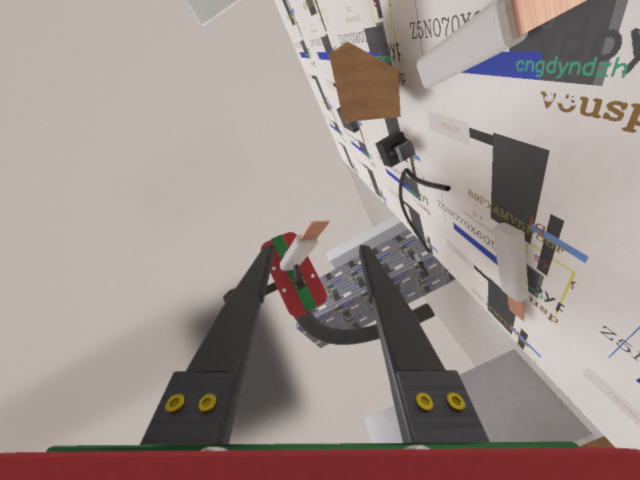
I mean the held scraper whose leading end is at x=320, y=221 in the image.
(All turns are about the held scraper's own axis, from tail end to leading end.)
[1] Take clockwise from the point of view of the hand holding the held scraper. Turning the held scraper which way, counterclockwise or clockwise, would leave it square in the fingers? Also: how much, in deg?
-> 15.1° clockwise
